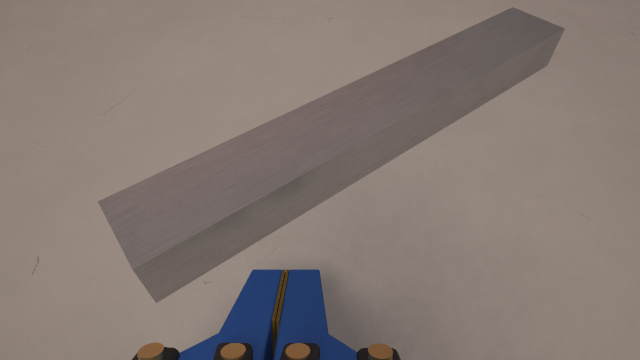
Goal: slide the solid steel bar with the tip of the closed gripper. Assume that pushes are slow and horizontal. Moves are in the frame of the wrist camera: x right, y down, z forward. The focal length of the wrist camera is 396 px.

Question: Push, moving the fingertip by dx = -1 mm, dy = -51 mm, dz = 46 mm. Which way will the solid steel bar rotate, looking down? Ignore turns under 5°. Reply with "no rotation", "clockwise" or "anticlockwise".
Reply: clockwise
